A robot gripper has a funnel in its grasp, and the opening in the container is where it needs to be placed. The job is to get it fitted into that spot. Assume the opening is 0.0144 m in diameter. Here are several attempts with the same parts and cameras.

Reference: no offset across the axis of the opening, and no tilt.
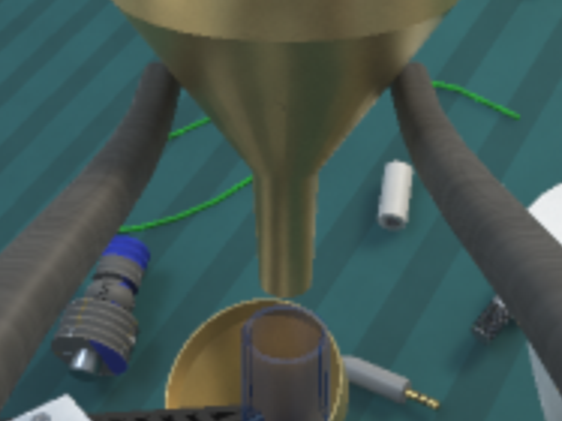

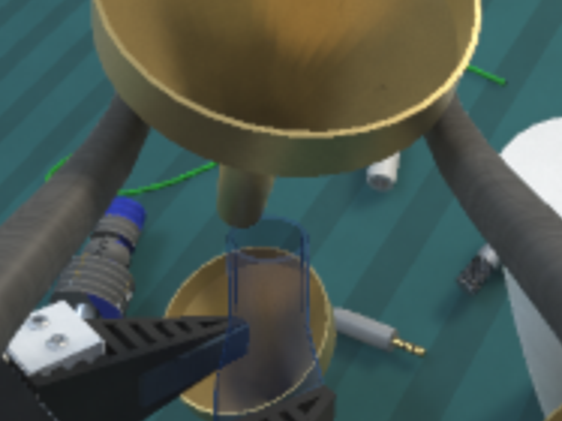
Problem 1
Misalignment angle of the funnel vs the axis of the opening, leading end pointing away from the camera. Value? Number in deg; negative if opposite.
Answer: 28
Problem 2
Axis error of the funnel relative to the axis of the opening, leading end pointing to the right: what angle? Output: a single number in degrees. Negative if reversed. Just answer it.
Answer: -7

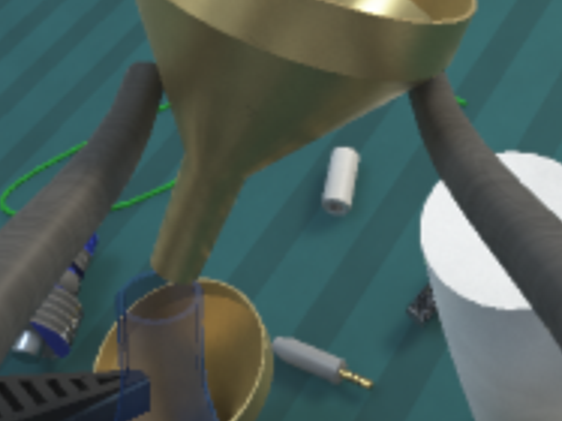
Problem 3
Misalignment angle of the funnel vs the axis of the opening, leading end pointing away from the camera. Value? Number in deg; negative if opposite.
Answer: 5
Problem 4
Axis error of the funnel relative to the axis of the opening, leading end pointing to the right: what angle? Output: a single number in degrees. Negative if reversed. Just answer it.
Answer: -20

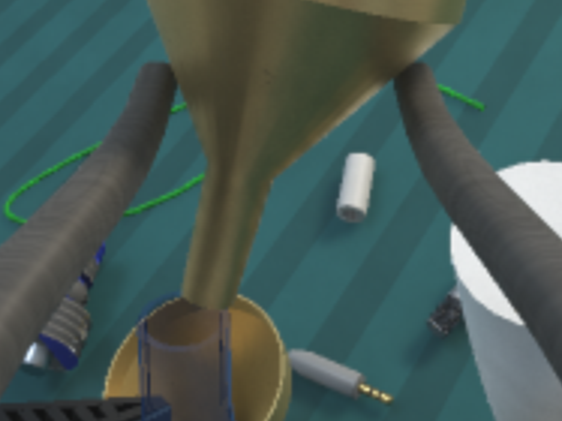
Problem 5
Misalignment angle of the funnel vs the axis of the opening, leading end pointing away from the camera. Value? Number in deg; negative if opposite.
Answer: -9
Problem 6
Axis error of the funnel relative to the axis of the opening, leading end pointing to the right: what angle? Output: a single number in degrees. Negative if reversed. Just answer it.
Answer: -16

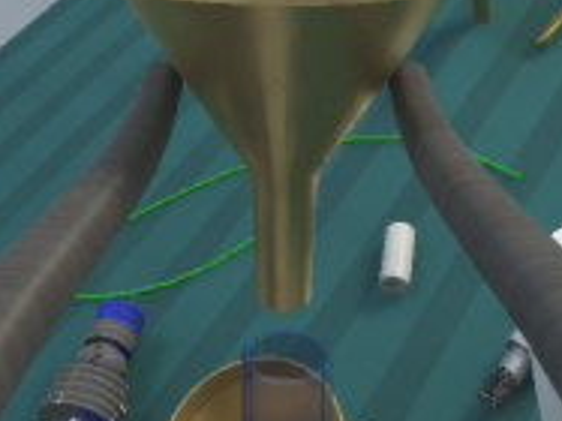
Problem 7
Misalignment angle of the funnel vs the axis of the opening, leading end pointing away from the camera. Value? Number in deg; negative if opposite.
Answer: -2
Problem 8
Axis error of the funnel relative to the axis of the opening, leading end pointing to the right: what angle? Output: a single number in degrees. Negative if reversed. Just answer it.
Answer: 0

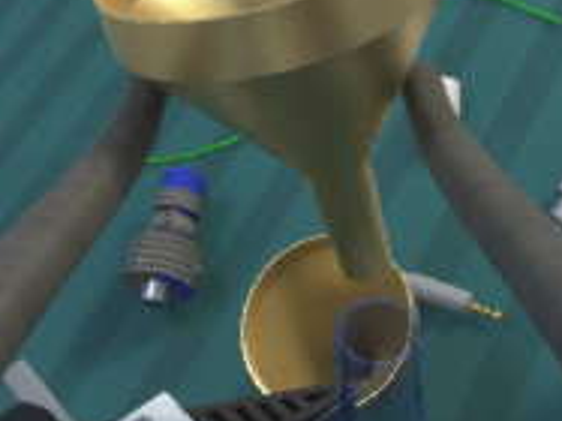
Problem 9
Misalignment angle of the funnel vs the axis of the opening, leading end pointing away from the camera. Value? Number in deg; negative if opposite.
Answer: -2
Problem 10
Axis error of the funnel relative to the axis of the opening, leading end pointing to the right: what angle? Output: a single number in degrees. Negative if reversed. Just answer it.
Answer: 11

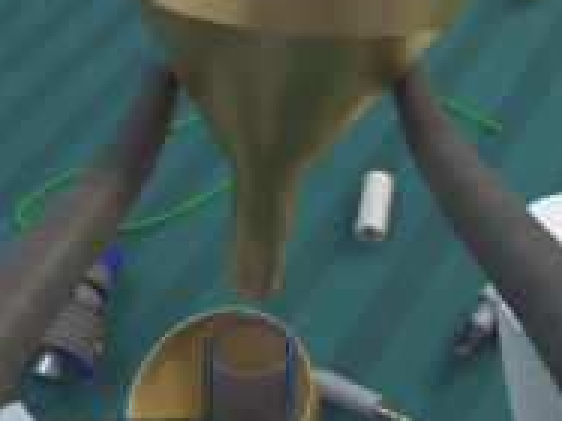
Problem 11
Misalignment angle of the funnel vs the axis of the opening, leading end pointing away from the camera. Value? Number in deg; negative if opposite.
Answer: -1
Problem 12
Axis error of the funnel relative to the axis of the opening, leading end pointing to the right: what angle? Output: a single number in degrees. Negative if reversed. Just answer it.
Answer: -4

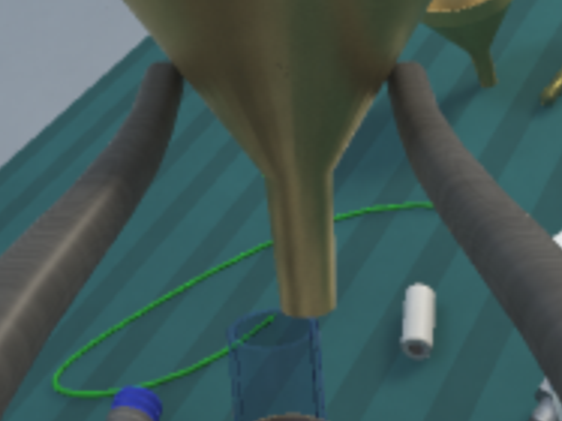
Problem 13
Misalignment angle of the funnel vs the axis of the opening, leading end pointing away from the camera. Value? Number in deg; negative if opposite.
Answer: 0
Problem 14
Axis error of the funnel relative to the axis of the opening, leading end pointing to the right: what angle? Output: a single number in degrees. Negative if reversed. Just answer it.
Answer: 0
